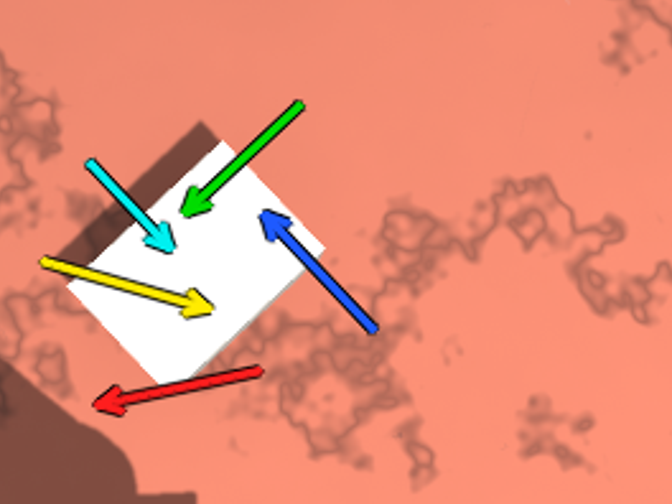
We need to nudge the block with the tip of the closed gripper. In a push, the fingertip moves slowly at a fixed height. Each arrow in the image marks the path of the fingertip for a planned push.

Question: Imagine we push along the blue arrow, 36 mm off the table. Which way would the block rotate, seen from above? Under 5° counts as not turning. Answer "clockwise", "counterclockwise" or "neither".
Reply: counterclockwise
